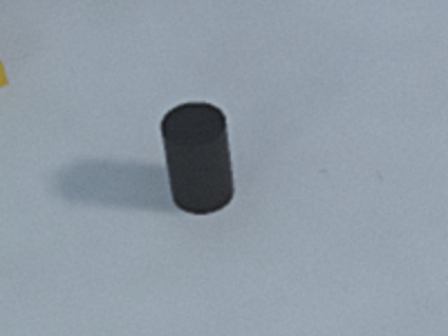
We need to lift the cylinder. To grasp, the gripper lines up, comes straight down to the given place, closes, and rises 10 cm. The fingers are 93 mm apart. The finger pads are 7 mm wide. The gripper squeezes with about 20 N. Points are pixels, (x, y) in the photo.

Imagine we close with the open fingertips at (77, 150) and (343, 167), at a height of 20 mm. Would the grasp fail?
No.
